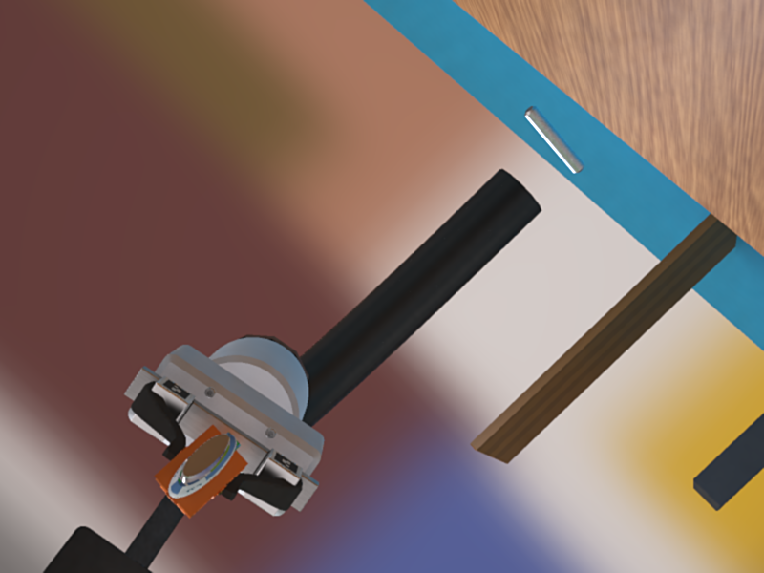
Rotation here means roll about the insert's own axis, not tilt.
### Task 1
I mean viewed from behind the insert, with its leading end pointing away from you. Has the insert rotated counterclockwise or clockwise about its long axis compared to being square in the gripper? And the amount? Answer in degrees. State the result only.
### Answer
Counterclockwise, 14.3°
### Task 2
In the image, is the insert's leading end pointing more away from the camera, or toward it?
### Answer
Toward
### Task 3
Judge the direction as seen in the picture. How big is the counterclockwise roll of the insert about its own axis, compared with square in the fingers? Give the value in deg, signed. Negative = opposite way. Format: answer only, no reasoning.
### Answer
-14.3
